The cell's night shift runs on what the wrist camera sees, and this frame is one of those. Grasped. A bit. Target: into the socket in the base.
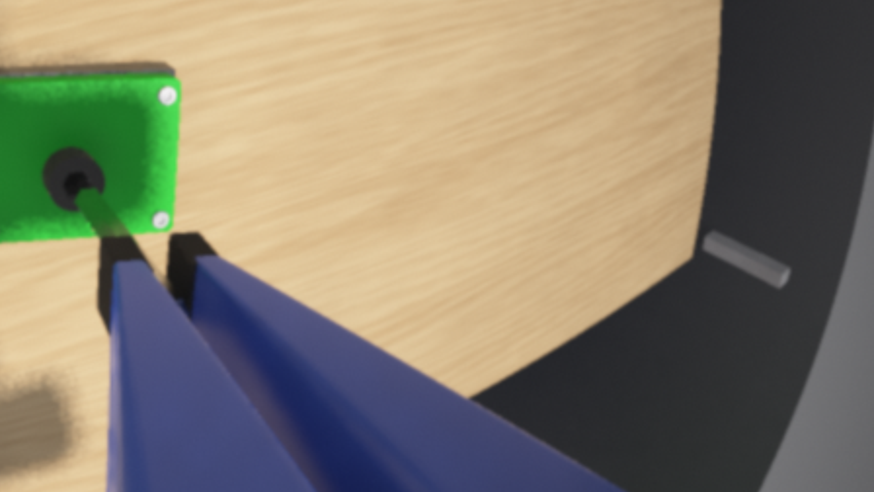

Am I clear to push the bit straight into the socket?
Yes. It's lined up and straight, so push it straight in.
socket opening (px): (77, 184)
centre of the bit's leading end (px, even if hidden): (87, 200)
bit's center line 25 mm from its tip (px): (111, 232)
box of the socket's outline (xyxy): [64, 172, 90, 196]
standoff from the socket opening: 14 mm
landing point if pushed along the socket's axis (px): (77, 185)
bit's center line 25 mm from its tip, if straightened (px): (110, 232)
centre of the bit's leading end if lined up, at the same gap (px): (87, 199)
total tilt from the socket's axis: 1°
